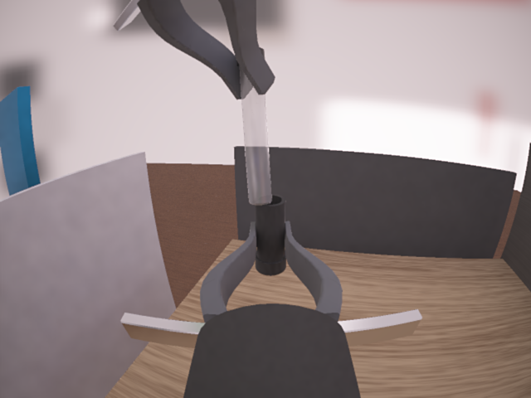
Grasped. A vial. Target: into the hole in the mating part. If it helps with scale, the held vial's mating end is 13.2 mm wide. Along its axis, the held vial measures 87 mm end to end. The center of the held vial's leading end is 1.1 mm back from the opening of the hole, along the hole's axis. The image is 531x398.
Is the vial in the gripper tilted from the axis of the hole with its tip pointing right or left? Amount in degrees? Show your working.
Tip at [260, 202]
50 mm back along its center line: [254, 114]
If it were straight, that would be at [258, 113]
The difference has a component of 4.4 px left
At about 1.88 px/mm, that's 4.4 / 1.88 = 2.3 mm
Its back end leans asin(2.3 / 50) = 3° that way, so its tip points right
Final answer: right, 3 deg
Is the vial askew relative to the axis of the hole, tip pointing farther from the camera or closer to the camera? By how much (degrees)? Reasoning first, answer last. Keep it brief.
If it were straight, the vial would be seen about 66° from end-on
It's seen about 76° from end-on
Its back end leans 76 - 66 = 10° farther from the camera, so its tip points closer to the camera
Final answer: closer, 10 deg
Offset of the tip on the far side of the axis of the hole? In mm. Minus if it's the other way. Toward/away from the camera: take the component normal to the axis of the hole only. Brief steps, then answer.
Tip at [260, 202], hole at [270, 199]
Gap along the axis ≈ 1.1 mm
Pushed straight in, it lands at [260, 204]
Its miss has a component of 4.2 px closer to the camera
Scale that way ≈ 0.69 px/mm
Offset = 4.2 / 0.69 = 6.1 mm
Final answer: -6.1
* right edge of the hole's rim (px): [282, 199]
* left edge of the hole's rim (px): [258, 199]
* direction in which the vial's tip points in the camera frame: [0.06, 0.97, 0.24]
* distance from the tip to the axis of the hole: 8.4 mm
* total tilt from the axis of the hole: 10 deg
